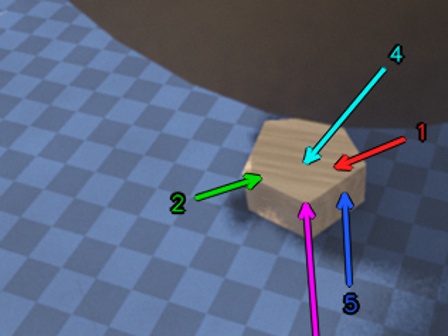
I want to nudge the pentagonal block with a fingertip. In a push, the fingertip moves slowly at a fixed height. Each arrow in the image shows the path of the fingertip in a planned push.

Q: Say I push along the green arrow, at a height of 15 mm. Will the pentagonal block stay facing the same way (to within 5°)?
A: Yes.
